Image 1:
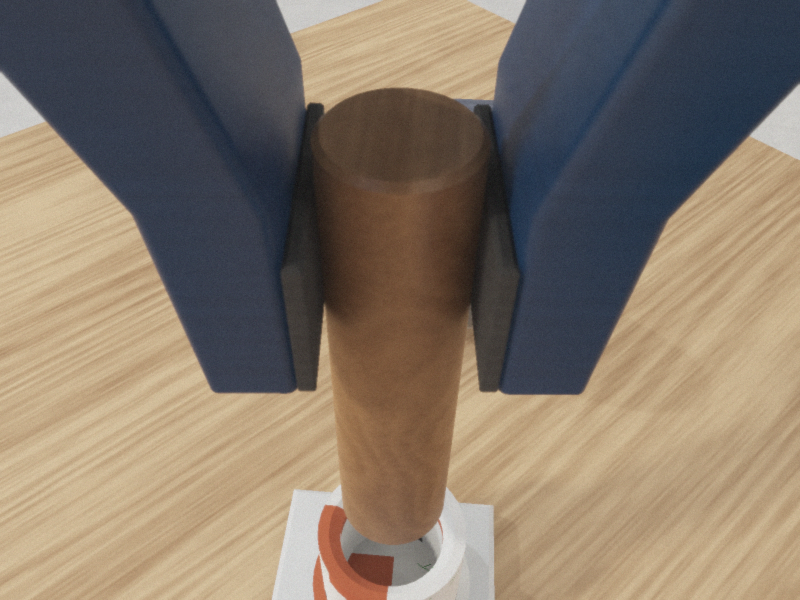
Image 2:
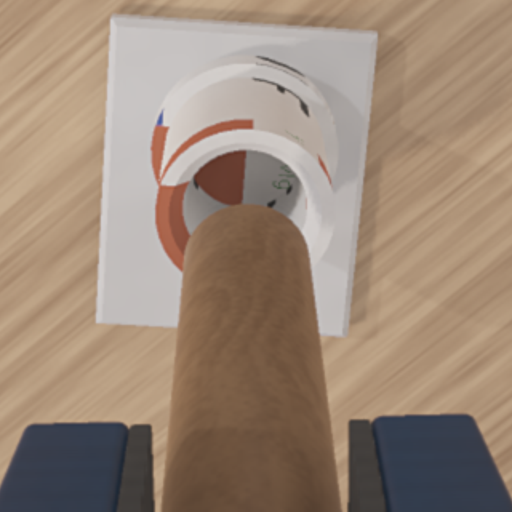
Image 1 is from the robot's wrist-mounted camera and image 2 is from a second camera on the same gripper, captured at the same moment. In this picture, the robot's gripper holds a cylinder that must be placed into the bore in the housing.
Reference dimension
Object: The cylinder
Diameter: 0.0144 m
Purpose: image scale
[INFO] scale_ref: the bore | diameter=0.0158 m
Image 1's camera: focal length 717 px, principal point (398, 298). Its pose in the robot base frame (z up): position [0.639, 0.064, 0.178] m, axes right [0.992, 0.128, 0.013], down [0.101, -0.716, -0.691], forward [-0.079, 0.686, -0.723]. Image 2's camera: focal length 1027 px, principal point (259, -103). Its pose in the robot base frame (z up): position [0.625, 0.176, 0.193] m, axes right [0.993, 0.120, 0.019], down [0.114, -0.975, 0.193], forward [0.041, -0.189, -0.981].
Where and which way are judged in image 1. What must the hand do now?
It's lined up and straight, so push it straight in.
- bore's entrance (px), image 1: (392, 530)
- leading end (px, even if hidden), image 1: (393, 497)
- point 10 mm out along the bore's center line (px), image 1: (392, 498)
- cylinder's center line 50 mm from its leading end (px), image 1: (398, 233)
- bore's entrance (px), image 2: (245, 214)
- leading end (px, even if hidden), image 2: (246, 258)
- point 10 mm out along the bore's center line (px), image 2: (245, 257)
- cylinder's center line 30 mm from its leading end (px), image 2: (250, 448)
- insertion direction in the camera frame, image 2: [-0.02, -0.19, 0.98]
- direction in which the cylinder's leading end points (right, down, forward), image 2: [-0.02, -0.20, 0.98]
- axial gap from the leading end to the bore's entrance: 10.2 mm
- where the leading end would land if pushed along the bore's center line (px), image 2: (246, 214)
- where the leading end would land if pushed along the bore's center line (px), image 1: (392, 530)
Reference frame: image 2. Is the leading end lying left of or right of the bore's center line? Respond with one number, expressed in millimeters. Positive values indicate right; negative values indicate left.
0.1
